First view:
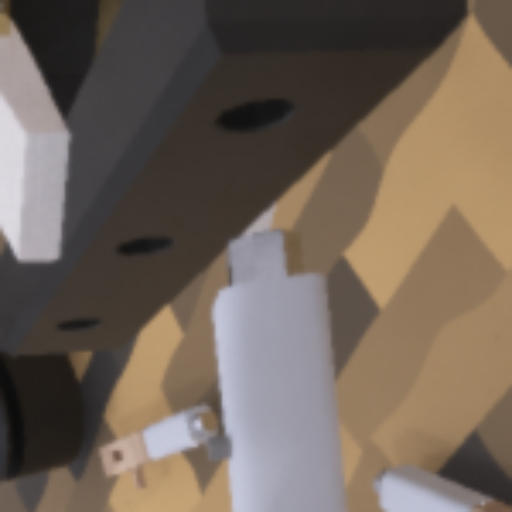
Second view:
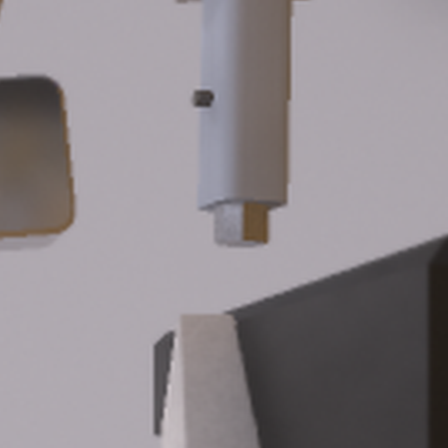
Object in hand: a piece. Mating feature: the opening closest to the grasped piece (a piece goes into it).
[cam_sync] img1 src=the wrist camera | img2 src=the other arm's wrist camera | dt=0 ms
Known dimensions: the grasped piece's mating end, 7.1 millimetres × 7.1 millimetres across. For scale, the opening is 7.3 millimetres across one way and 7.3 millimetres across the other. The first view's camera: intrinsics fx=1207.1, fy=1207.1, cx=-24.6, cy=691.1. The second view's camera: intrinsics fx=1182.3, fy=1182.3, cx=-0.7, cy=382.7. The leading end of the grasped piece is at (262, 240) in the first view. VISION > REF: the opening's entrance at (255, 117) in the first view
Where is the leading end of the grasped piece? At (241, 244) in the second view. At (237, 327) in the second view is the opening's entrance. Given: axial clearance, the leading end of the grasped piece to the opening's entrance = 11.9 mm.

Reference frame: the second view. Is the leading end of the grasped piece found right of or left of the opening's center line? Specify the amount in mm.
right, 0.5 mm
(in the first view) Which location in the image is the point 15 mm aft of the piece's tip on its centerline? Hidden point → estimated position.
(276, 388)
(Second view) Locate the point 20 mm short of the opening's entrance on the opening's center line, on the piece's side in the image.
(237, 189)
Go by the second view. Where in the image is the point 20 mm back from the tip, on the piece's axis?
(244, 104)
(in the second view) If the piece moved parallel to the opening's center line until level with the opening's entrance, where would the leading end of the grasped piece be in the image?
(241, 327)
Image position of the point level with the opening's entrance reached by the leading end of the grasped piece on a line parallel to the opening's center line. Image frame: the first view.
(253, 122)
